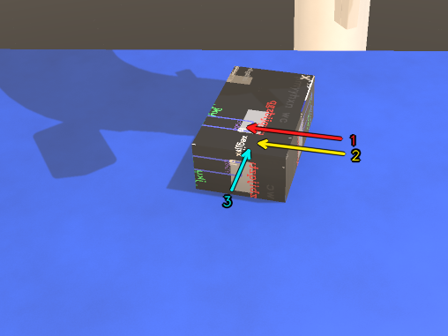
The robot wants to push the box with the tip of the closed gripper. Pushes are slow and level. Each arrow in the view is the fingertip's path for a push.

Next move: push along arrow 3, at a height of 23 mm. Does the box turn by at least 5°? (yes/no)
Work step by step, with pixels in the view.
The push goes from (231, 190) to (248, 150).
In the view, it goes mostly up.
The center of mass is at (258, 129).
The push's line passes through the center of mass.
Pushing up, through the center of mass, slides it with almost no turn.
Answer: no
